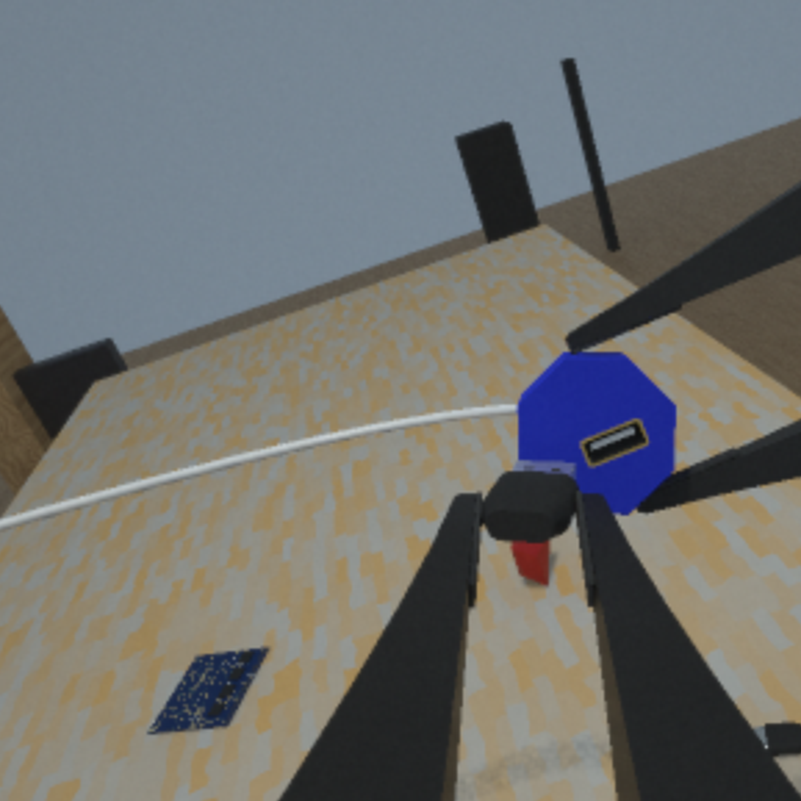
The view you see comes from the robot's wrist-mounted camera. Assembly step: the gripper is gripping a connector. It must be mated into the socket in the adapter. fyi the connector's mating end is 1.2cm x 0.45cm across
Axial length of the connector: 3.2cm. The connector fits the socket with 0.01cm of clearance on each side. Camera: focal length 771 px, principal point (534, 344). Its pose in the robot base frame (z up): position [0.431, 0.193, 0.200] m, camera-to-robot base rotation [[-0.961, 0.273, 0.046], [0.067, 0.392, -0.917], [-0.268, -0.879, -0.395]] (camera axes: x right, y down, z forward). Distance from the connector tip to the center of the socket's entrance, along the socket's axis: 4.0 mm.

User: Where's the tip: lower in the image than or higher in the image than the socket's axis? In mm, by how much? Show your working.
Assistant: Tip at (546, 471), socket at (614, 442)
Gap along the axis ≈ 4.0 mm
Pushed straight in, it lands at (546, 467)
Its miss has a component of 25.1 px down in the image
Scale that way ≈ 4.78 px/mm
Offset = 25.1 / 4.78 = 5.3 mm
Final answer: 5.3 mm lower

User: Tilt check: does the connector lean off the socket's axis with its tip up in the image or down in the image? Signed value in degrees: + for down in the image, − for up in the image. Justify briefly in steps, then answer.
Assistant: Tip at (546, 471)
30 mm back along its center line: (521, 522)
If it were straight, that would be at (543, 513)
The difference has a component of 10.0 px down in the image
At about 6.02 px/mm, that's 10.0 / 6.02 = 1.7 mm
Its back end leans asin(1.7 / 30) = 3° that way, so its tip points up in the image
Final answer: -3

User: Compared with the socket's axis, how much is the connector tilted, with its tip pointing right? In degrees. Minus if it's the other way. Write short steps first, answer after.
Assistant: Tip at (546, 471)
30 mm back along its center line: (521, 522)
If it were straight, that would be at (543, 513)
The difference has a component of 21.9 px left
At about 6.11 px/mm, that's 21.9 / 6.11 = 3.6 mm
Its back end leans asin(3.6 / 30) = 7° that way, so its tip points right
Final answer: 7

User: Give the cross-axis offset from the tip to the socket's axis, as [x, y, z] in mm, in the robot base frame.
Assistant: [-14.9, -0.4, 1.1]

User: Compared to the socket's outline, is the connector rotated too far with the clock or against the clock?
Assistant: with

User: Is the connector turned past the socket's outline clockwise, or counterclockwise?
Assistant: clockwise

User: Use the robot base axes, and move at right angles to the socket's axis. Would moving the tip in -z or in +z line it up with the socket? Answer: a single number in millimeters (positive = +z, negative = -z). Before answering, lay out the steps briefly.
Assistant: Move right ≈ 14.0 mm, along [-0.96, 0.10, -0.26]
Move down in the image ≈ -5.2 mm, along [0.28, 0.34, -0.90]
z: 14.0 × -0.26 + -5.2 × -0.9 = 1.0 mm
Final answer: 1.0

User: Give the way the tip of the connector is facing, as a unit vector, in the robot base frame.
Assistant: [-0.13, -0.94, -0.33]

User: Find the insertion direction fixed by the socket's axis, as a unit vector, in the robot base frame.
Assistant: [0.00, -0.94, -0.35]

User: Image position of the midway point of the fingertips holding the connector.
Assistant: (528, 501)

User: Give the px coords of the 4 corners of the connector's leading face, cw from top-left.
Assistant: (517, 459), (575, 462), (575, 484), (517, 481)

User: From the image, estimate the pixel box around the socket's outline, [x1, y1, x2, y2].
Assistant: [582, 421, 646, 464]

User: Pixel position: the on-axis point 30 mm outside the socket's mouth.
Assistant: (627, 476)

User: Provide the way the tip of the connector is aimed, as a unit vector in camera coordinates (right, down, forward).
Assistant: [0.15, -0.11, 0.98]

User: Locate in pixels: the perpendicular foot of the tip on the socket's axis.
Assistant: (616, 446)
